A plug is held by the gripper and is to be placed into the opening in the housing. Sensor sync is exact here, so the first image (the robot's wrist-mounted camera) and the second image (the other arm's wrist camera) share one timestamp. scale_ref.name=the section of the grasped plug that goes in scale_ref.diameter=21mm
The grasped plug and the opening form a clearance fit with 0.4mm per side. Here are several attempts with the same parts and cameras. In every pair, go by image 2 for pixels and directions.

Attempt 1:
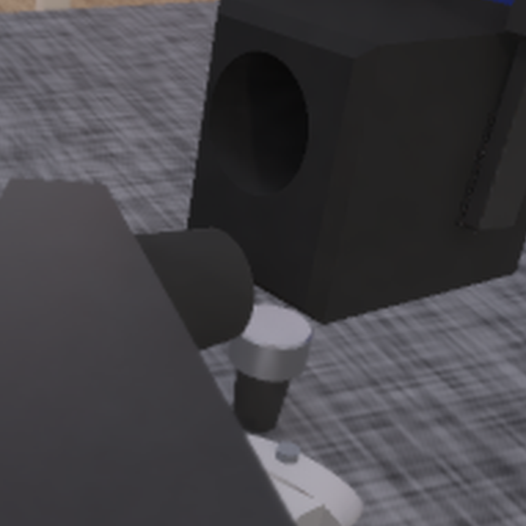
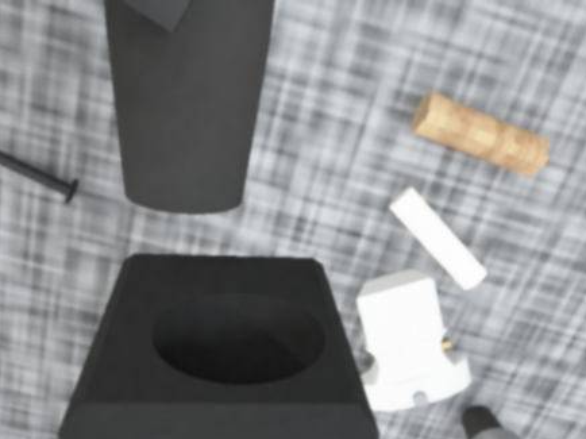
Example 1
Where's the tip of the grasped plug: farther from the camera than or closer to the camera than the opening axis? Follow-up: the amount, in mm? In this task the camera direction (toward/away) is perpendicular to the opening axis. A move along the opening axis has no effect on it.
21.6 mm farther
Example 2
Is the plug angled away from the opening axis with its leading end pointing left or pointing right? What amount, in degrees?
3.0° left
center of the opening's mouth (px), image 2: (239, 332)
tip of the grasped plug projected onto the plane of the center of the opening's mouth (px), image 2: (186, 260)
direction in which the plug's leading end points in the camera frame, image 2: [-0.10, 0.87, 0.48]

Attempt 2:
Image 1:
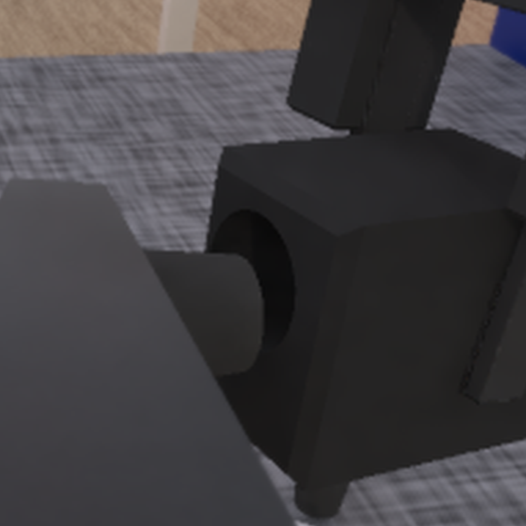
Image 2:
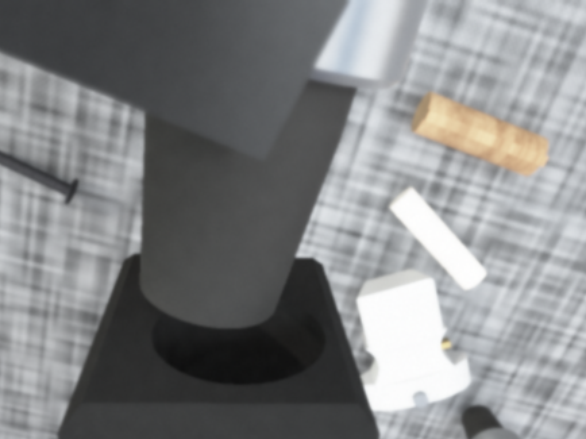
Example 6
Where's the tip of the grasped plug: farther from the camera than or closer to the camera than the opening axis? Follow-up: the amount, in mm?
2.8 mm farther
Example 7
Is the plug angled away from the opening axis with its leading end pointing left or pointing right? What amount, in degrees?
10.2° left
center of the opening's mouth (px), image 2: (239, 332)
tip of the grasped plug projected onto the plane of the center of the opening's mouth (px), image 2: (209, 321)
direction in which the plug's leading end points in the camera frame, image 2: [-0.23, 0.84, 0.50]

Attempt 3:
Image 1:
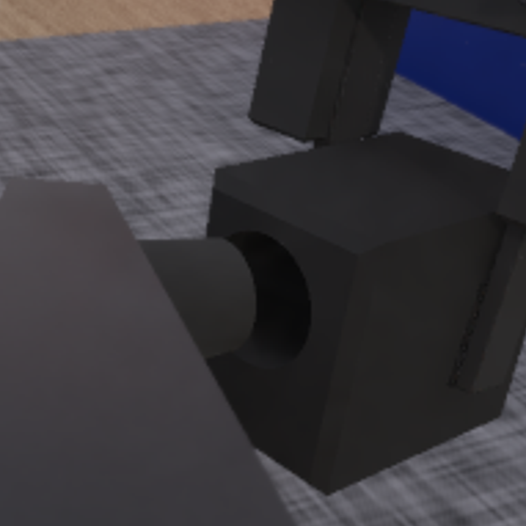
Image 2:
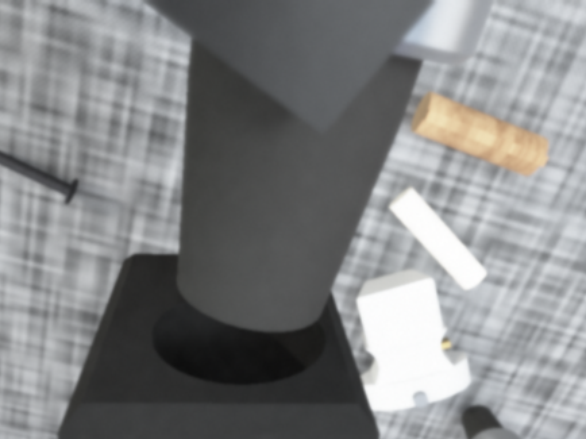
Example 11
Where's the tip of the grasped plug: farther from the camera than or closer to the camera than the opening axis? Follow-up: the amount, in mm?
2.0 mm closer
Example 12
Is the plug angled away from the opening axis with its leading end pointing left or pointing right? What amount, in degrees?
9.4° left
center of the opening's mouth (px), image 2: (239, 332)
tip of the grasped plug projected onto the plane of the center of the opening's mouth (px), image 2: (248, 341)
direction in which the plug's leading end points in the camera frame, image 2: [-0.22, 0.84, 0.50]

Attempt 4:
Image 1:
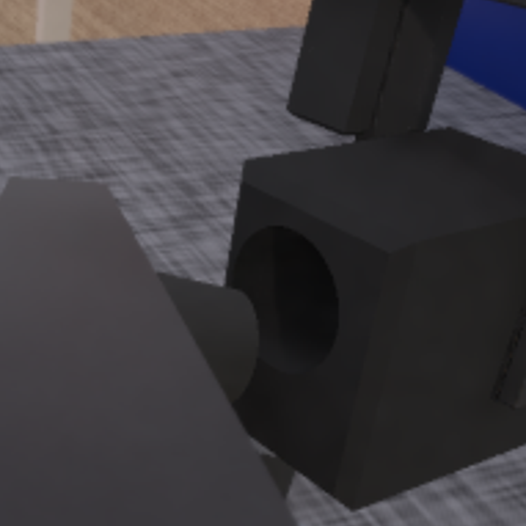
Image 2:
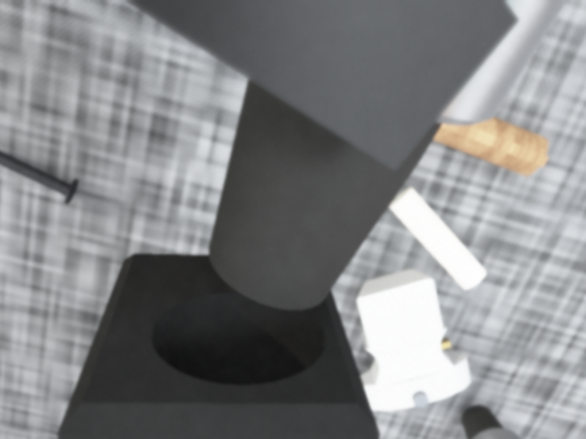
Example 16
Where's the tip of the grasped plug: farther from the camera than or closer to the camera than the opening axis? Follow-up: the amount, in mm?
8.7 mm farther
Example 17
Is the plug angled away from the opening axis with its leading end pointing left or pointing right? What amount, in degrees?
17.1° left
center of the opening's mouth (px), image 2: (239, 332)
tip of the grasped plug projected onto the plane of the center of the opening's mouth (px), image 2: (267, 301)
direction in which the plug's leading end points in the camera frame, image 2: [-0.34, 0.71, 0.61]

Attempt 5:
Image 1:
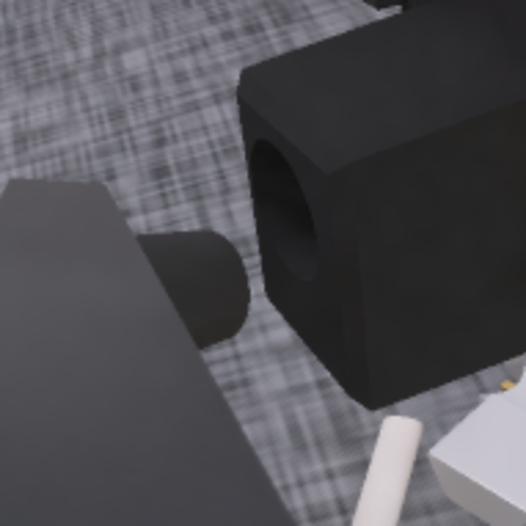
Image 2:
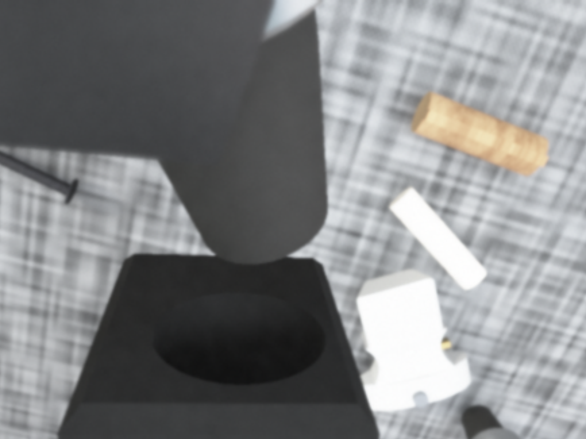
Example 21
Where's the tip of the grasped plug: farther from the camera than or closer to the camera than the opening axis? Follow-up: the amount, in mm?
10.8 mm farther
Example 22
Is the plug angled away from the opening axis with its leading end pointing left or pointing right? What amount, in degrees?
15.3° right
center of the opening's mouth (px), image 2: (239, 332)
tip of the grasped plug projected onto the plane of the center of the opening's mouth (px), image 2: (259, 294)
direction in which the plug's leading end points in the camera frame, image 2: [0.21, 0.60, 0.77]

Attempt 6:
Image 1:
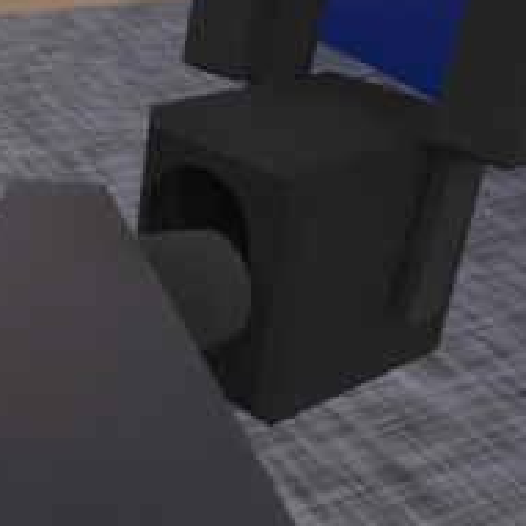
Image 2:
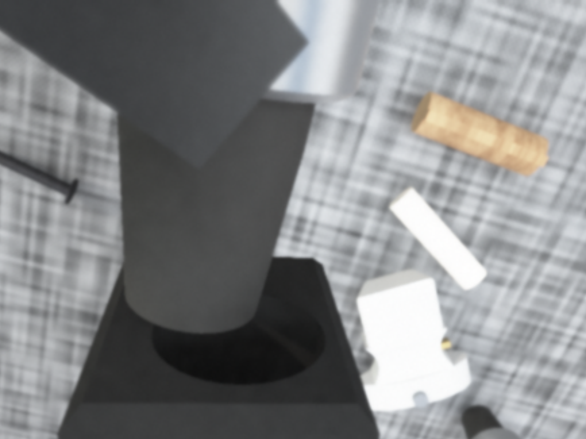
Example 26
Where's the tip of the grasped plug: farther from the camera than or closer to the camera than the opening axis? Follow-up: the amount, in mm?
5.7 mm farther
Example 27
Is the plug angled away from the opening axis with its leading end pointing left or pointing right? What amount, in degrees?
7.3° left
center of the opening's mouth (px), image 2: (239, 332)
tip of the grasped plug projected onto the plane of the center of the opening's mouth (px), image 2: (192, 310)
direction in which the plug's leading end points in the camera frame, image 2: [-0.18, 0.85, 0.50]
